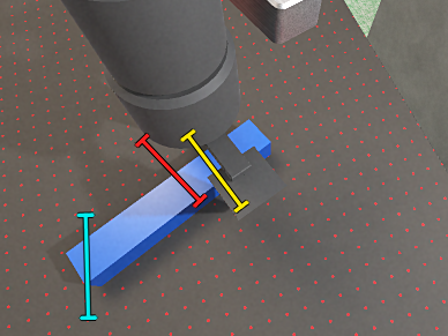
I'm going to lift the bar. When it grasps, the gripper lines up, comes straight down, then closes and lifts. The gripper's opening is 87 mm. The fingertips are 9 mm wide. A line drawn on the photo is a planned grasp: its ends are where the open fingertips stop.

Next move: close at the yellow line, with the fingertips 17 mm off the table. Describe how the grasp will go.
It's held firmly, and lifts cleanly.
